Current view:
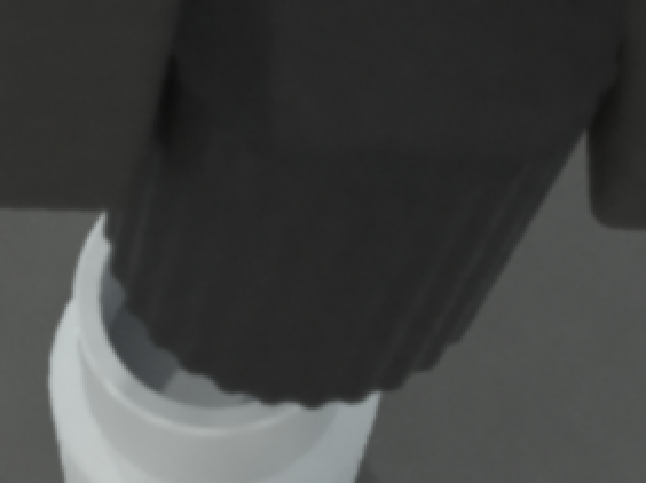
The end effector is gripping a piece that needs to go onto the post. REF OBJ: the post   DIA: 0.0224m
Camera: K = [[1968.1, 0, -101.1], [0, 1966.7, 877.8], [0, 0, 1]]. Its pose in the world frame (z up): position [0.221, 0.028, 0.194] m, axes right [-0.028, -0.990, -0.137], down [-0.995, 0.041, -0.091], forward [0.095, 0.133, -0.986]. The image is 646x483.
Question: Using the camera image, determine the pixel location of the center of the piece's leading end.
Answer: [299, 228]
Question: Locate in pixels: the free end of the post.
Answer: [218, 292]
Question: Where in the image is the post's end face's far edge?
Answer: [233, 157]
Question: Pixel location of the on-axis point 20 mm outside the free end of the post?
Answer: [225, 176]
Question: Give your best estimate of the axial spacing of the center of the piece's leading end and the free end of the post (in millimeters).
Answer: 10.9
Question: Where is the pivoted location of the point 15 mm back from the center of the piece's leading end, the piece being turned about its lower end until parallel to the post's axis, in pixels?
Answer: [314, 129]
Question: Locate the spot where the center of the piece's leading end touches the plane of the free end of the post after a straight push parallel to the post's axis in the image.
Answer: [289, 287]
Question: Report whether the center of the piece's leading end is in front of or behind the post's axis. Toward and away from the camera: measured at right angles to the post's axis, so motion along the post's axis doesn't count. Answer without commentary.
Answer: Behind
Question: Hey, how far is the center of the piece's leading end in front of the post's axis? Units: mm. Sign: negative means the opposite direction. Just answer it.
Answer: -0.7
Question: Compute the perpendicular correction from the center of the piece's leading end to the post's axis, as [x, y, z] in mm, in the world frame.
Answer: [0.1, 5.4, 0.0]
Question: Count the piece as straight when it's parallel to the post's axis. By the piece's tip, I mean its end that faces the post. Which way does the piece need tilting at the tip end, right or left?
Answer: Right
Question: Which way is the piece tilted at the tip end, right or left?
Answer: Left
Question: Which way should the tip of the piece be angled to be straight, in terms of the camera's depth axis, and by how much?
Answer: Away from the camera, 8°
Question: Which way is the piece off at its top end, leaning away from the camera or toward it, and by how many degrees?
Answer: Away from the camera, 8°
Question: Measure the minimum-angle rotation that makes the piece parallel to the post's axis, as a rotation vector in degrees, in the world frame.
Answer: [-9, -7, 0]
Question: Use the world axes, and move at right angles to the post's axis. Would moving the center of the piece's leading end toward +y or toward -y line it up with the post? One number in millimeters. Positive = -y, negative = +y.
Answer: -5.4
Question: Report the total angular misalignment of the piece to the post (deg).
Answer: 11
